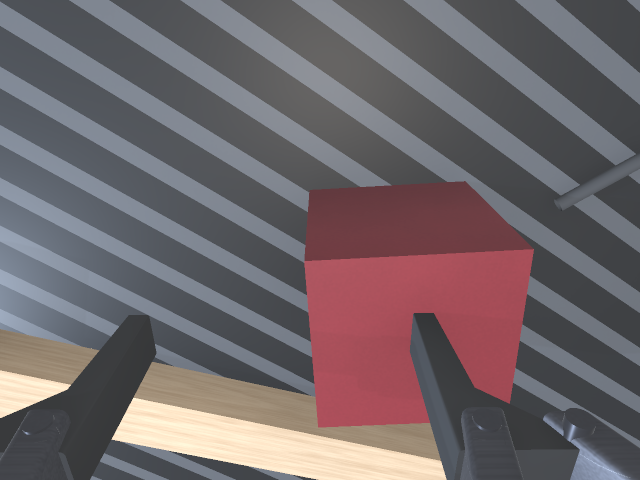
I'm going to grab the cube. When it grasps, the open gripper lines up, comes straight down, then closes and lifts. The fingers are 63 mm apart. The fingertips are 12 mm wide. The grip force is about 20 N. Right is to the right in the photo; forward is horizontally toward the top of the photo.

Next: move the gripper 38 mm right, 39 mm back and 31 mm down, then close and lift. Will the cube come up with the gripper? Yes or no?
No

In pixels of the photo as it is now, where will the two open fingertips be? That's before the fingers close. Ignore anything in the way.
(311, 373) and (495, 371)

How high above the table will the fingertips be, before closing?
22 mm
